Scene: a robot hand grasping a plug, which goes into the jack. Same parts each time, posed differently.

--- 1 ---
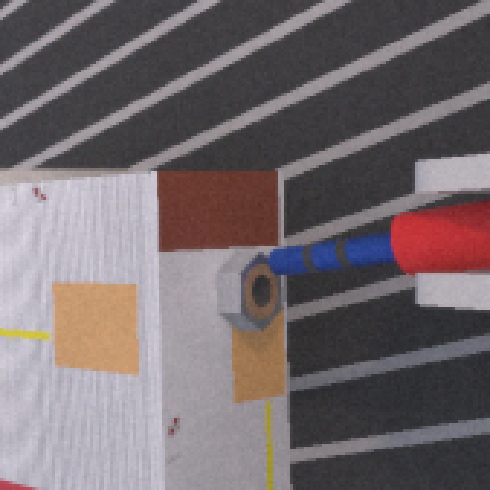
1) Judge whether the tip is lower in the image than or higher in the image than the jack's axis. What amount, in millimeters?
4 mm higher
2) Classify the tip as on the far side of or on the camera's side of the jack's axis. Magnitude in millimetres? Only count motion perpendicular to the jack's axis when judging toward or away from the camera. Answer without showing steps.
2 mm to the far side
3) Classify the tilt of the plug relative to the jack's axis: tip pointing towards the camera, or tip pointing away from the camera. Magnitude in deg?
1° away

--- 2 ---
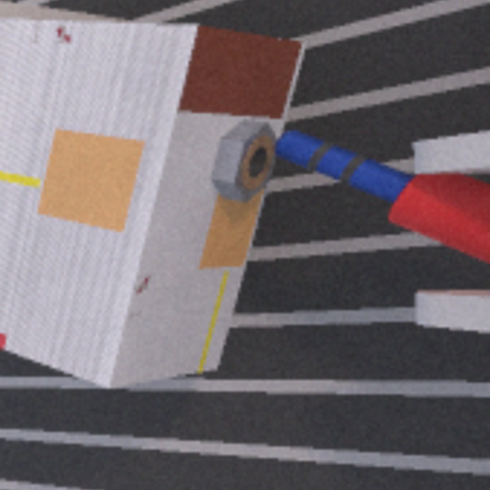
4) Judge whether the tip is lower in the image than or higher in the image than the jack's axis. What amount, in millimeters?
3 mm higher
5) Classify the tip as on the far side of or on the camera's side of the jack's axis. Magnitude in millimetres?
0 mm
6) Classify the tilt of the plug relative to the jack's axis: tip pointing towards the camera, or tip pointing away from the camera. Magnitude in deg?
5° towards

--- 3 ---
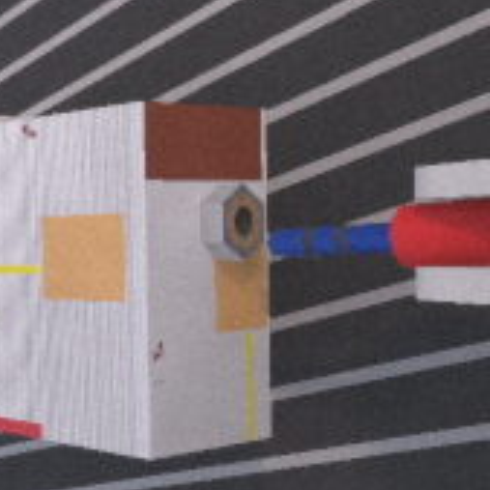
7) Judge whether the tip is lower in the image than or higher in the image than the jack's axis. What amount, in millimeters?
3 mm lower
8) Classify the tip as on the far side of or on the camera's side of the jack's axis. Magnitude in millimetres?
1 mm to the far side
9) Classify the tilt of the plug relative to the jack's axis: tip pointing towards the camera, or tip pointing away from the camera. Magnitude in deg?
3° away

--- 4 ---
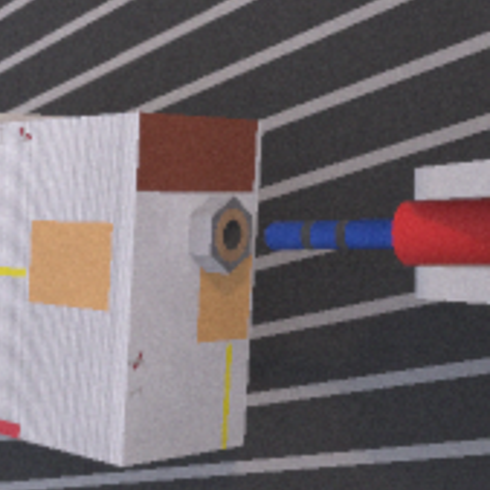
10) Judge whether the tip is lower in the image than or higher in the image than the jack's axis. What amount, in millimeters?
0 mm
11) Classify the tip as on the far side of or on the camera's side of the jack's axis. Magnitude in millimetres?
1 mm to the far side
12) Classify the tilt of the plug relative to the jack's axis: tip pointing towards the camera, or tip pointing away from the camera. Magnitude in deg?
0°

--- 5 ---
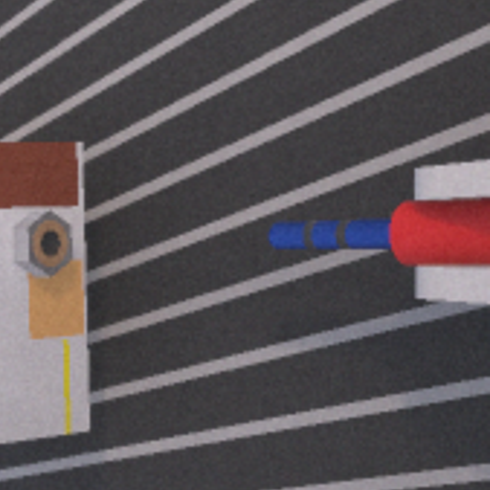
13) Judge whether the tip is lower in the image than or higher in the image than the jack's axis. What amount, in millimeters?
0 mm
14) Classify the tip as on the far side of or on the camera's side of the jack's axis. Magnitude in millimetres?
9 mm to the far side
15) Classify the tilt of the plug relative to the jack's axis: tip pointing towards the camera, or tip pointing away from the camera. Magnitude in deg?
0°

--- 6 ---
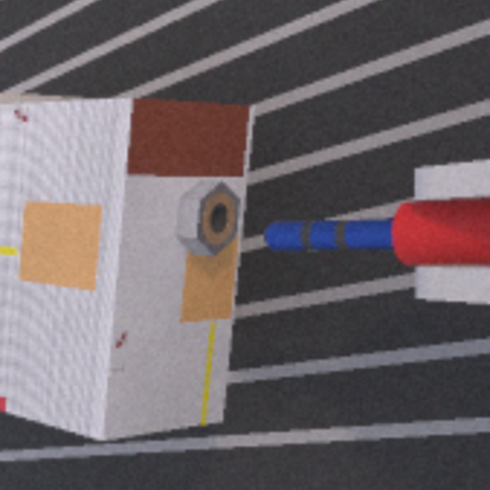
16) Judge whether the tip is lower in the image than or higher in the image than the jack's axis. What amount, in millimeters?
2 mm lower
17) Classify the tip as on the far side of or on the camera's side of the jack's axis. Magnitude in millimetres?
1 mm to the camera's side
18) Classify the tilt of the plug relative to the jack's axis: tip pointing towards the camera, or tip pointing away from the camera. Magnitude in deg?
0°
